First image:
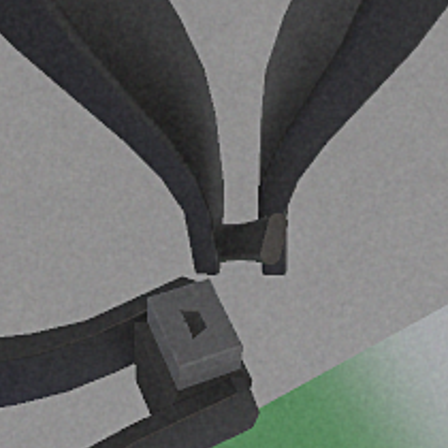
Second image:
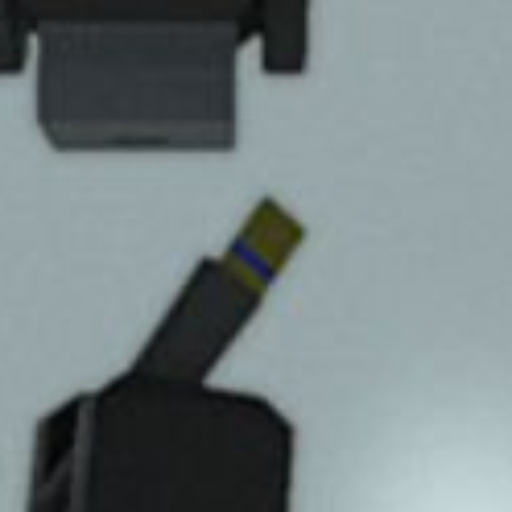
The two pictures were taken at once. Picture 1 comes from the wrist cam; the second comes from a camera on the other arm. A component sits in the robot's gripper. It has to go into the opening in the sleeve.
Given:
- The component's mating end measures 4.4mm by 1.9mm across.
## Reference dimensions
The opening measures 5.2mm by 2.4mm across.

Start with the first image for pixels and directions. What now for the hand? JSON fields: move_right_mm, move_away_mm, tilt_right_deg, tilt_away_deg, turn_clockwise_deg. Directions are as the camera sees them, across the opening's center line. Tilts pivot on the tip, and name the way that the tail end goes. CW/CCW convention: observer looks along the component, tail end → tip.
{"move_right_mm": -1.6, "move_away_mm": -11.1, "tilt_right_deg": -9, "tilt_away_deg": 34, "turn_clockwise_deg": -33}
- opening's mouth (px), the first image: (194, 320)
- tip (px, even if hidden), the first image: (212, 244)
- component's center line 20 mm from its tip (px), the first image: (236, 242)
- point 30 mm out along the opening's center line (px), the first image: (204, 192)
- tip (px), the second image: (281, 210)
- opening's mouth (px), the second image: (140, 141)
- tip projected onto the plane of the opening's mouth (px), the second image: (281, 157)
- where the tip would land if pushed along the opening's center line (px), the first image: (211, 258)
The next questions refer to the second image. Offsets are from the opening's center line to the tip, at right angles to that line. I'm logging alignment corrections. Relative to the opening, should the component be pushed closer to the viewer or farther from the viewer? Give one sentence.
It should be pushed closer to the viewer.
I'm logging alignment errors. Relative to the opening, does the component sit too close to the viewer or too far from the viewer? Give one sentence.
It sits too far from the viewer.
